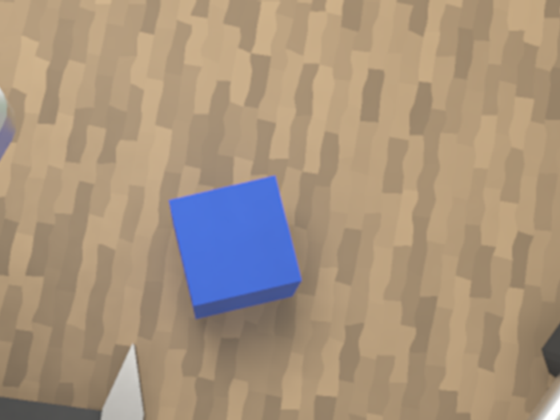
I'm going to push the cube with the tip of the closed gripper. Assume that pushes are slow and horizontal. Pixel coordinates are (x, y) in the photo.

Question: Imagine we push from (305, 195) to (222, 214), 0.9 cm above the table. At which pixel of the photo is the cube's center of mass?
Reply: (233, 250)

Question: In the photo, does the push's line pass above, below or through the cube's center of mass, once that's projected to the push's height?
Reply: Above it

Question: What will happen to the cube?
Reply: It slides, and turns counterclockwise by about 45° (seen from above).
